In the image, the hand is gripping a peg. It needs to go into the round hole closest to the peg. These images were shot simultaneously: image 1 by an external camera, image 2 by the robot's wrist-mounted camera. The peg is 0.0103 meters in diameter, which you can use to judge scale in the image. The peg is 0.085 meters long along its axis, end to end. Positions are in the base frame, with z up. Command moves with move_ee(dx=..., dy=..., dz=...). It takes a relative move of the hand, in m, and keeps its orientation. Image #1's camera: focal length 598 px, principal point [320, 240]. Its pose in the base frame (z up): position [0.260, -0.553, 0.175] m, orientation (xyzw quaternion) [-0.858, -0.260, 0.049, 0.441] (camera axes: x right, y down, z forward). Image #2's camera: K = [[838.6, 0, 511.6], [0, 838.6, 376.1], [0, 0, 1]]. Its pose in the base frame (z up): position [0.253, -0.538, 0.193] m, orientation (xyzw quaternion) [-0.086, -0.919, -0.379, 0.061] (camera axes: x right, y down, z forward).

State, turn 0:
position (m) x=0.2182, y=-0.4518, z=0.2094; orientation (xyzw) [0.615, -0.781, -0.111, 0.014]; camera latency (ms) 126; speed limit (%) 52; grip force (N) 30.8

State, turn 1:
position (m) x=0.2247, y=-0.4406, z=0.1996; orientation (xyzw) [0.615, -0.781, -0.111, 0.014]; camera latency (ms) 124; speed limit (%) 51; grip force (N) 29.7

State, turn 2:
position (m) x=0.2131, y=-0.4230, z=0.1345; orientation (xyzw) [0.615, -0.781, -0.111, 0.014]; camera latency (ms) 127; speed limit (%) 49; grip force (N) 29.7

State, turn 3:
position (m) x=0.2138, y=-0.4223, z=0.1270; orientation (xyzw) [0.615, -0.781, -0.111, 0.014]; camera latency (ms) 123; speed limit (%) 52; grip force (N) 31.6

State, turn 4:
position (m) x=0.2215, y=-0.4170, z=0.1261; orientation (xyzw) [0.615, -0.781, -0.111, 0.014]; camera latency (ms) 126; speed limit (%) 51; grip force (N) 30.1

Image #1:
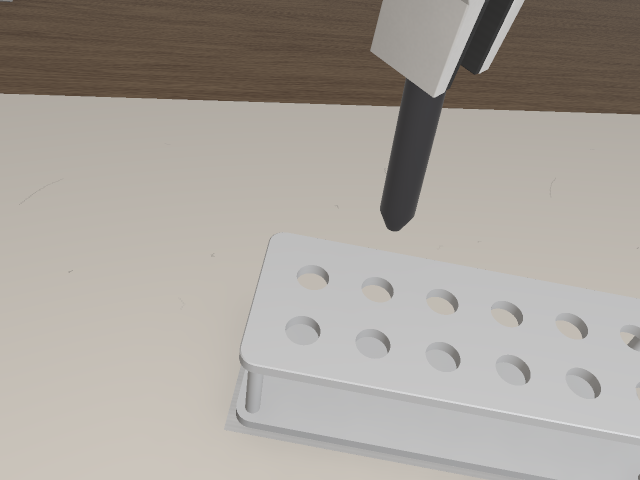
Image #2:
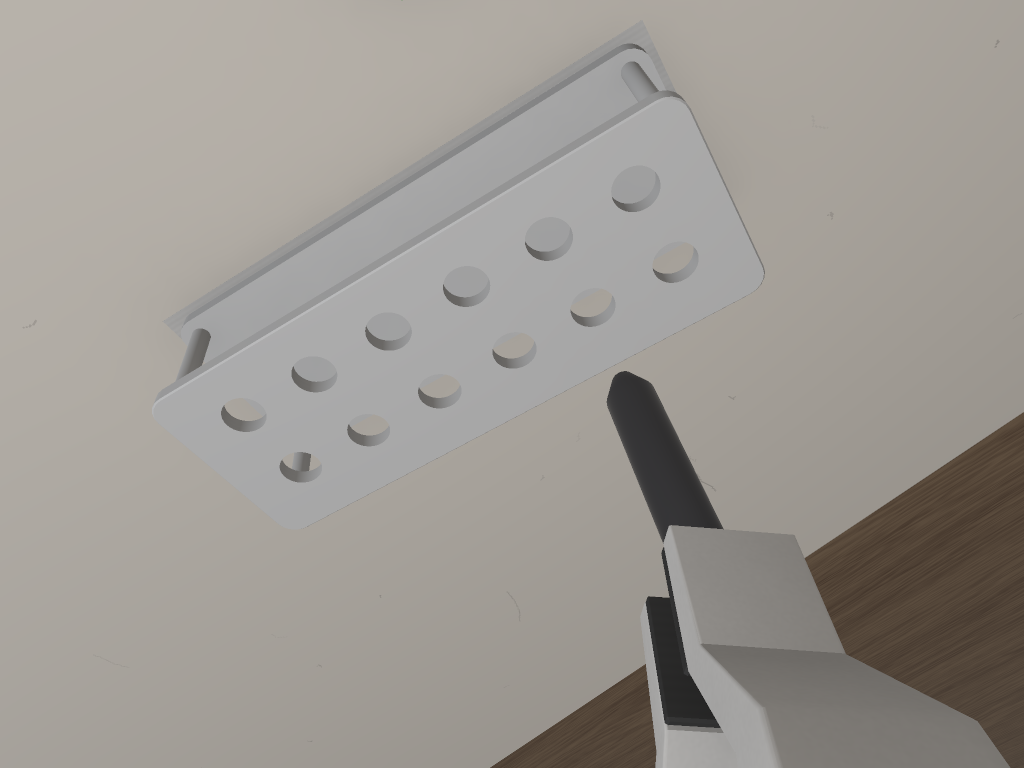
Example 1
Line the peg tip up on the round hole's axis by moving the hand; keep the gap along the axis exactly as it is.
move_ee(dx=0.0009, dy=0.0006, dz=0.0000)

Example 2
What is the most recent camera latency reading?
126 ms

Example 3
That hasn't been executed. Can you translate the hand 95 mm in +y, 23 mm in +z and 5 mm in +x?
move_ee(dx=0.0050, dy=0.0950, dz=0.0230)
